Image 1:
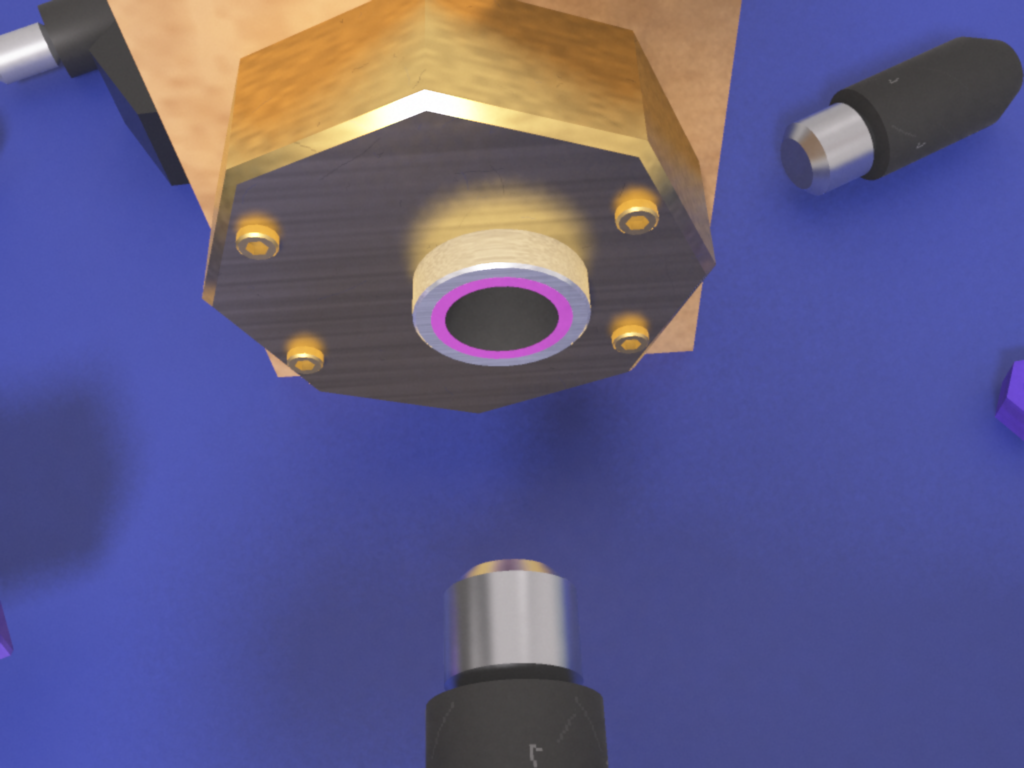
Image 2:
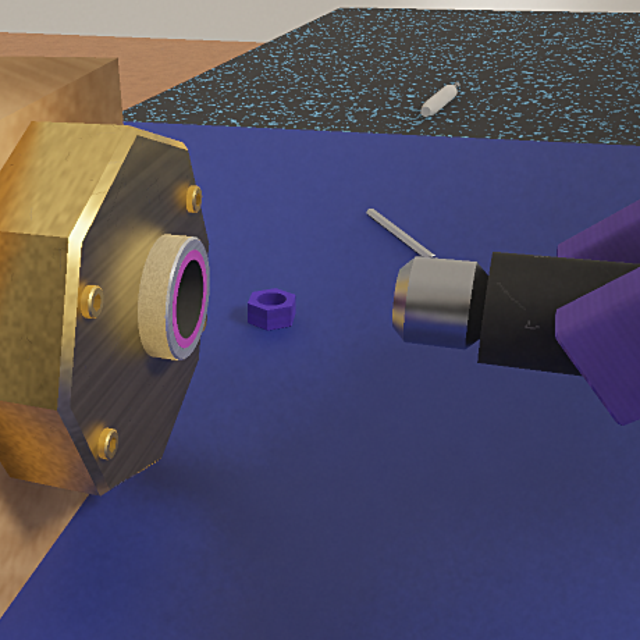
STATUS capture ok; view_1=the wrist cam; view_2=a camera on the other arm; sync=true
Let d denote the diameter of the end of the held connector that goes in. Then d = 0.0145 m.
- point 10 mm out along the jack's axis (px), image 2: (241, 305)
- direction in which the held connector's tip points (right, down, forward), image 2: [-0.92, -0.13, 0.36]
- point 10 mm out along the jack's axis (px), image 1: (504, 385)
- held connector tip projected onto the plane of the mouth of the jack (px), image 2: (188, 276)
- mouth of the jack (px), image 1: (501, 320)
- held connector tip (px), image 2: (397, 298)
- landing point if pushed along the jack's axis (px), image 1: (499, 298)
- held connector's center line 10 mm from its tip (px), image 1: (513, 667)
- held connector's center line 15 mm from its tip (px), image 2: (491, 308)
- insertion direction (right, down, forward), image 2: [-0.92, -0.13, 0.36]
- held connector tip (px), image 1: (509, 577)
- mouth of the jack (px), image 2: (190, 299)
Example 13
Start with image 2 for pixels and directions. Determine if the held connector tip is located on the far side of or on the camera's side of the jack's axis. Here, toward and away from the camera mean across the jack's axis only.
camera's side
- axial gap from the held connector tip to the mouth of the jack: 37 mm
